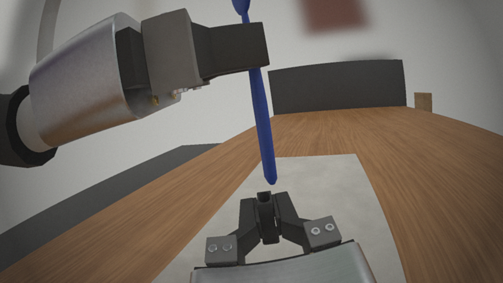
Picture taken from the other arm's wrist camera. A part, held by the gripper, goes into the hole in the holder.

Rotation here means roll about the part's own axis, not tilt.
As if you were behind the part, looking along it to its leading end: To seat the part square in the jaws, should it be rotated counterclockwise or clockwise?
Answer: clockwise
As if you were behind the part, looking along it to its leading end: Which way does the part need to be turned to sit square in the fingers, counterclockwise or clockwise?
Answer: clockwise
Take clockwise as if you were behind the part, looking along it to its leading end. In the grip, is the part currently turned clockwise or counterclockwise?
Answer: counterclockwise
